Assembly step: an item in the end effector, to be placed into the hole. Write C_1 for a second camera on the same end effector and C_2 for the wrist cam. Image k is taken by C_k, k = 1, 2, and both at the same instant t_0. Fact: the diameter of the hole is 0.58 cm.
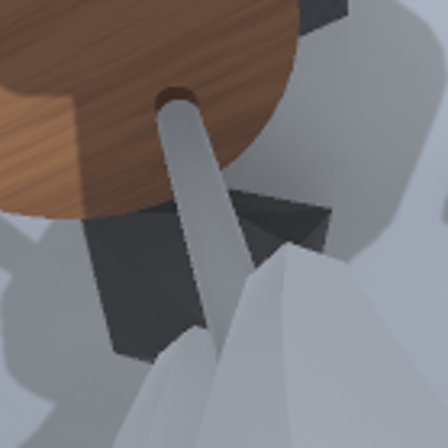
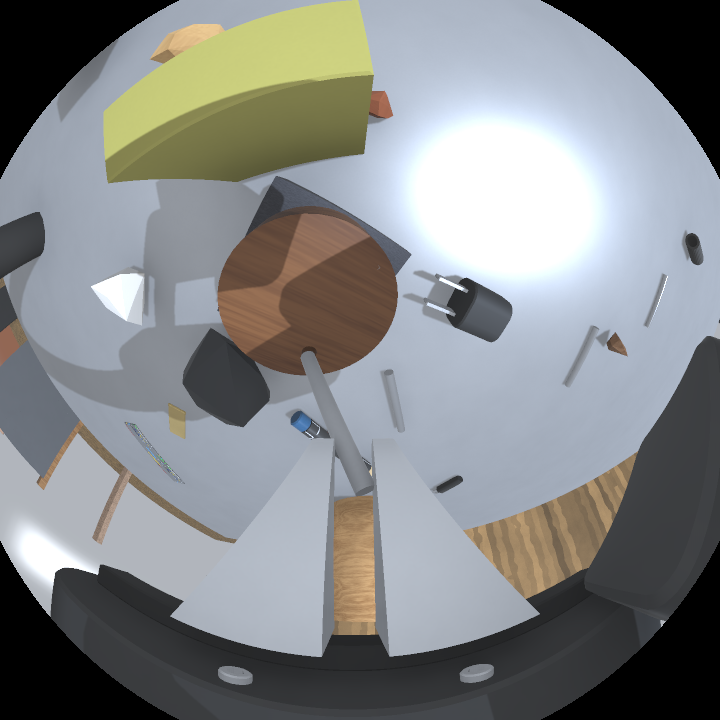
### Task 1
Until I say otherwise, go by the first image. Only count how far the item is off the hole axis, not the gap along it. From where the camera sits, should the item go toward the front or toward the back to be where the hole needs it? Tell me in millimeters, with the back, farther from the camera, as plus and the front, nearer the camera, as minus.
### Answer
-0.9 mm

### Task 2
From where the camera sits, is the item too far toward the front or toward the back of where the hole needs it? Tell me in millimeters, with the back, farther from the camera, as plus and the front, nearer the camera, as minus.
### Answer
+0.9 mm

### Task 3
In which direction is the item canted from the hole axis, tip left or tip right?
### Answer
left

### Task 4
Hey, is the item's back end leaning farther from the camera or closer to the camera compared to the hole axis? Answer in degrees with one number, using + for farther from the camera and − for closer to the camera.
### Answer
-12

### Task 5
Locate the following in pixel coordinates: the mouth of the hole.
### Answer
(176, 104)

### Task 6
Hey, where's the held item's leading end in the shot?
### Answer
(178, 119)

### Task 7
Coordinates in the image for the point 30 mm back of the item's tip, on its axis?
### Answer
(220, 259)

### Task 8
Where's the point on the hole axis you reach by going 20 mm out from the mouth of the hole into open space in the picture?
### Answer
(178, 216)

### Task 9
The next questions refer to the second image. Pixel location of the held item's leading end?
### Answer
(307, 357)

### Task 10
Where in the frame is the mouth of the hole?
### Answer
(309, 352)

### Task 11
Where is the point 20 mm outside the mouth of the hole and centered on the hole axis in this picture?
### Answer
(309, 391)

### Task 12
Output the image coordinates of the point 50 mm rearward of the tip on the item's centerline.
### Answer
(359, 478)

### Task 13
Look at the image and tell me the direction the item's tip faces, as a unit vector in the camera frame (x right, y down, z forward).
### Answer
[-0.39, -0.61, 0.69]

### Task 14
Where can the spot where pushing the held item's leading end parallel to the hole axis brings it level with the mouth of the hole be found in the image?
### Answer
(307, 353)

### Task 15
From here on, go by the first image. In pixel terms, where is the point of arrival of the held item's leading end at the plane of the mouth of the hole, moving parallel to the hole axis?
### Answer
(178, 109)
